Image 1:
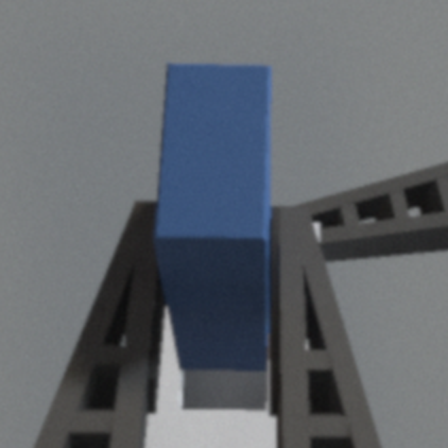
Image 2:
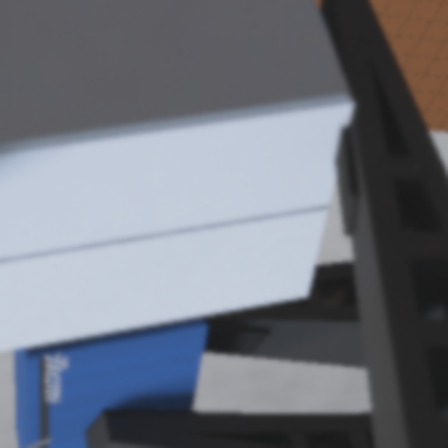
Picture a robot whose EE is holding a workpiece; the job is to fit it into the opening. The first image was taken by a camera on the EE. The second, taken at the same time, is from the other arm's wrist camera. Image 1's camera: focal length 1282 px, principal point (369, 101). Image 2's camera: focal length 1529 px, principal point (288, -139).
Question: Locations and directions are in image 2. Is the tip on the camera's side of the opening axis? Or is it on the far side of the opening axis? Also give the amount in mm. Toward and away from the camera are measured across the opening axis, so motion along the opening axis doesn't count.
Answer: 0 mm
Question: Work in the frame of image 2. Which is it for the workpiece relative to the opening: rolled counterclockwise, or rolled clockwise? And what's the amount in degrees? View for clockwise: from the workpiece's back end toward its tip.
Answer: 0°
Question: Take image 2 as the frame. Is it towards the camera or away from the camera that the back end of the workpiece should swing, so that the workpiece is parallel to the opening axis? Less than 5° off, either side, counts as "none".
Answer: none
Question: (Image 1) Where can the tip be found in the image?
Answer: (226, 295)
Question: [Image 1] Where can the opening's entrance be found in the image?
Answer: (225, 335)
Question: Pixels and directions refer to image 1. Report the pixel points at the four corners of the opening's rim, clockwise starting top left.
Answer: (186, 264), (270, 266), (266, 410), (177, 409)
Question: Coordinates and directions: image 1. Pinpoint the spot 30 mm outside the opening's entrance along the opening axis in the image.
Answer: (228, 240)
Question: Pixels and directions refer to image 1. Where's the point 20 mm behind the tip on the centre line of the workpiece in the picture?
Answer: (221, 227)
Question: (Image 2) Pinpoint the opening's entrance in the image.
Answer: (110, 215)
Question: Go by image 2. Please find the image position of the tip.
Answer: (109, 297)
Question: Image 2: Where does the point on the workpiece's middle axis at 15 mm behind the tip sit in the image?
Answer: (104, 364)
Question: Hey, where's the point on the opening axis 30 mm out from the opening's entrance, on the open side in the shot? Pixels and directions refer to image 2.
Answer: (99, 370)
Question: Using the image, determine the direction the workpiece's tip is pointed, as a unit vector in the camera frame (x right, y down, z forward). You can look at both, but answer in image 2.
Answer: [0.12, -0.70, -0.71]
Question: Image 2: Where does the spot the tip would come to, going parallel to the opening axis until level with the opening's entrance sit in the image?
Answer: (115, 214)
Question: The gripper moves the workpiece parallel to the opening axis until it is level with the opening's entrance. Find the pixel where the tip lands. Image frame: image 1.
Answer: (225, 338)
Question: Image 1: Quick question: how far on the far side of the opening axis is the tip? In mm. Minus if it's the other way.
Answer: 0
